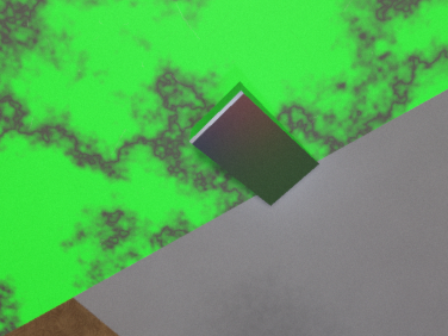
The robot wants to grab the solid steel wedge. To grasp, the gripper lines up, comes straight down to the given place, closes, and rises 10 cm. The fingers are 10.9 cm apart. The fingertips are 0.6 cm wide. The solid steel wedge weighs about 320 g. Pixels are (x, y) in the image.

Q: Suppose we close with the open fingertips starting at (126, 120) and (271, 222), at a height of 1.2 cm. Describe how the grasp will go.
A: The fingers miss it, and close on air.
